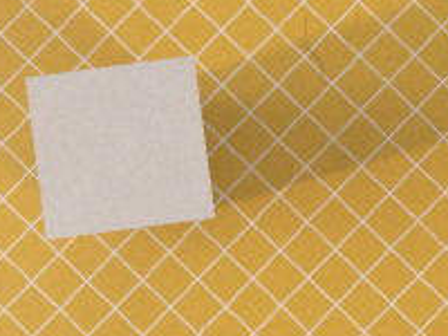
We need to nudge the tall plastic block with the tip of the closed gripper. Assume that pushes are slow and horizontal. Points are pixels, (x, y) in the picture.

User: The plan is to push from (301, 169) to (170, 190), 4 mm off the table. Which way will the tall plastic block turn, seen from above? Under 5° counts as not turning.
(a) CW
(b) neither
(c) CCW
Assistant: a
